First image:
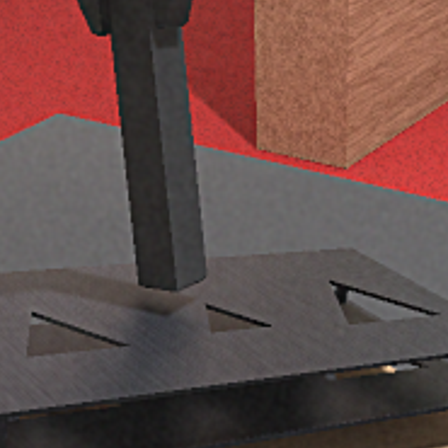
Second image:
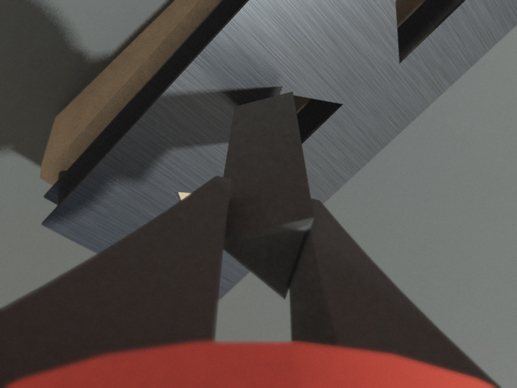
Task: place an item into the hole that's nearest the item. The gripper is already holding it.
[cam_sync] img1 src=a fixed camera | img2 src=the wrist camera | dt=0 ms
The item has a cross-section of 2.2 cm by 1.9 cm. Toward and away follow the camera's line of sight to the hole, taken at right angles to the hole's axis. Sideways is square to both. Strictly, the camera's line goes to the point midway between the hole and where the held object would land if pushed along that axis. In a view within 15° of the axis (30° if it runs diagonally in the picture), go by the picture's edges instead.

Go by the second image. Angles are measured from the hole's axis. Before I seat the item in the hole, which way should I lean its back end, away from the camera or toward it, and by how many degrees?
Away from the camera, by 16 degrees.

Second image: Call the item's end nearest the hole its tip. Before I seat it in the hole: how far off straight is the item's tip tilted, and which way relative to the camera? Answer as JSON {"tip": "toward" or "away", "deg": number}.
{"tip": "away", "deg": 16}

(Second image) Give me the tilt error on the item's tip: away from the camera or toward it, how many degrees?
Away from the camera, 16°

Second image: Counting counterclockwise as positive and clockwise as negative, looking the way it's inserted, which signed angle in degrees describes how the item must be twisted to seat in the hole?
-31°

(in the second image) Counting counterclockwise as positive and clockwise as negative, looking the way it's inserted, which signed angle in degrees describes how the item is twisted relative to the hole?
31°

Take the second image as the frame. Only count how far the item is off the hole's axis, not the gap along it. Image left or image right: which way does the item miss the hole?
Image left

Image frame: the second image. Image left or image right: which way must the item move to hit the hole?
Image right

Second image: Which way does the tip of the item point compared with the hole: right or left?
Right

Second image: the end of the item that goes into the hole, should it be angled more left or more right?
left

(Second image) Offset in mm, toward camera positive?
15 mm

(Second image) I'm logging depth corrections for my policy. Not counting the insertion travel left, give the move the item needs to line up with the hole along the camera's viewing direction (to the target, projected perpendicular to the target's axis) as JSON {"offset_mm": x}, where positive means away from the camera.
{"offset_mm": 15}
